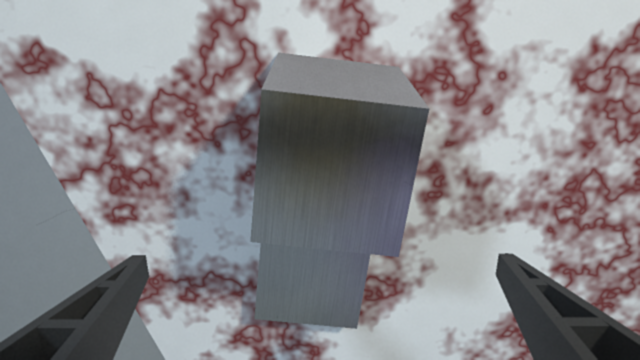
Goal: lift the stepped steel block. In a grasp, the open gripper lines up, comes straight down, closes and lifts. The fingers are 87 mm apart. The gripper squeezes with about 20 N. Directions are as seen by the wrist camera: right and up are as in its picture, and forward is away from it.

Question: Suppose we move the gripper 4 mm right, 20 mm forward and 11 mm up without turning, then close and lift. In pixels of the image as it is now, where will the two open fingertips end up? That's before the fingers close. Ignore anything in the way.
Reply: (184, 215) and (486, 213)

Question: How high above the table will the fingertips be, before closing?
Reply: 51 mm

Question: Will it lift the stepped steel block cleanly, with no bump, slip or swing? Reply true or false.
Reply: true
